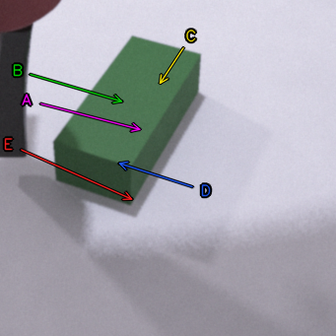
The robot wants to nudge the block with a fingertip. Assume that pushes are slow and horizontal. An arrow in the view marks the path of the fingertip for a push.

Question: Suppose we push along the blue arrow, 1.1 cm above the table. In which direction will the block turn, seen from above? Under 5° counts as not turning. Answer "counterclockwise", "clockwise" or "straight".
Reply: clockwise
